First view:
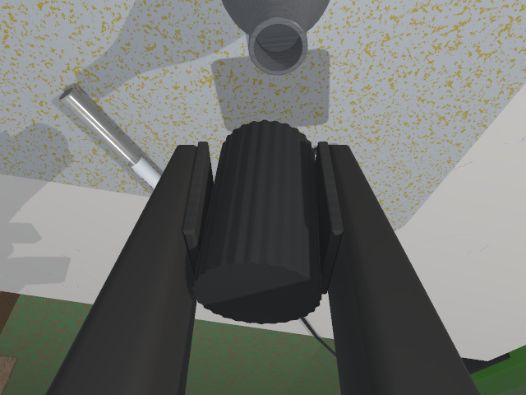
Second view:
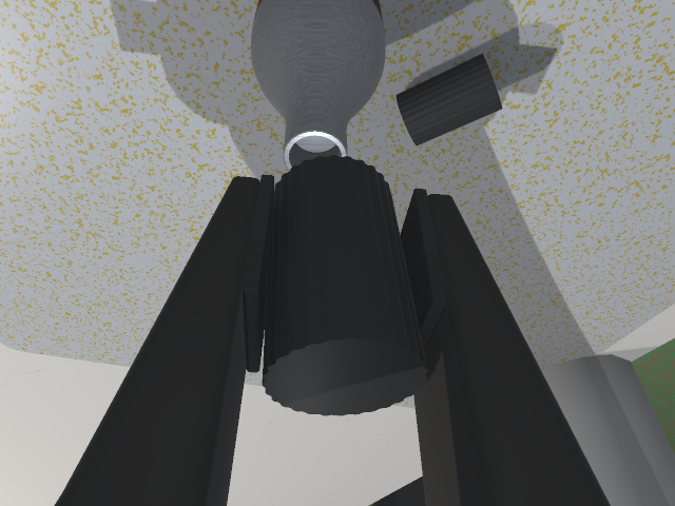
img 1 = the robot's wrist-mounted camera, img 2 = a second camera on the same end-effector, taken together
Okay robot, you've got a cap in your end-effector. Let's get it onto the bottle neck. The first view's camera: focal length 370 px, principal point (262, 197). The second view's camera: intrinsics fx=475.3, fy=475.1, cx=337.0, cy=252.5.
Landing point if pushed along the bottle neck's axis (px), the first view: (268, 89)
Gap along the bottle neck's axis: 2.4 cm
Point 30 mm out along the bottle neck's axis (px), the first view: (280, 139)
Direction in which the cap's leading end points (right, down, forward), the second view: [-0.06, -0.75, 0.66]
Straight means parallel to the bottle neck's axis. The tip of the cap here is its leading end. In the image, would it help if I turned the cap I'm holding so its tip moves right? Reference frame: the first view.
No
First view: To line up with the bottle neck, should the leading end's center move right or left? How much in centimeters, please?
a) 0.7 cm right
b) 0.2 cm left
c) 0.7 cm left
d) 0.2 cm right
d
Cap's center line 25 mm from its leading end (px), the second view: (343, 355)
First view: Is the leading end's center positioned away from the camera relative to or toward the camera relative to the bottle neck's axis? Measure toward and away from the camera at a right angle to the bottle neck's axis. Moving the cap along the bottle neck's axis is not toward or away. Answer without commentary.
Away
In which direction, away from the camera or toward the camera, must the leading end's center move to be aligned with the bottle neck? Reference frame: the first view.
Toward
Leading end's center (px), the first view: (267, 158)
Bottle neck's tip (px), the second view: (315, 158)
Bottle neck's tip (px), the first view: (278, 48)
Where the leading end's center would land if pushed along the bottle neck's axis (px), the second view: (330, 115)
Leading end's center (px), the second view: (331, 204)
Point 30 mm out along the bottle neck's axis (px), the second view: (311, 278)
